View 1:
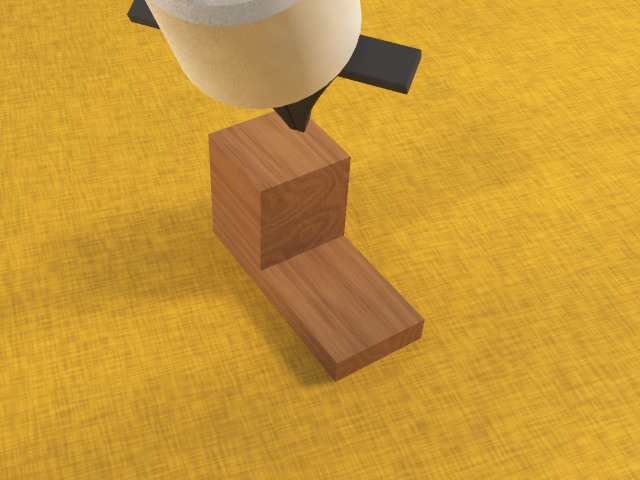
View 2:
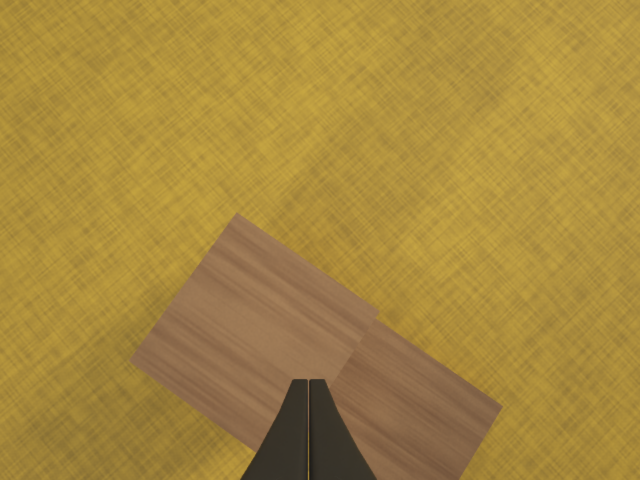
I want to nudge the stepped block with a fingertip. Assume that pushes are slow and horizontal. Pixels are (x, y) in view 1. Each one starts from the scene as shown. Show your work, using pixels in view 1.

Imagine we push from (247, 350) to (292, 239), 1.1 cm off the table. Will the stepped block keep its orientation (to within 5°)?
Center of mass: (291, 219)
The line of the push goes through the center of mass.
The fingertip meets that side 42° from head-on, so it slides along it, and the force ends up right of the center of mass.
That turns it counterclockwise.
Answer: No

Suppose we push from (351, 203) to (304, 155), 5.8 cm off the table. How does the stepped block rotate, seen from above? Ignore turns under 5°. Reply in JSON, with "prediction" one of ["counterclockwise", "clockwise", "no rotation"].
Center of mass: (291, 219)
Looking along the push, its line passes 1.0 cm right of the center of mass.
Pushing on the right turns it counterclockwise.
Answer: {"prediction": "counterclockwise"}
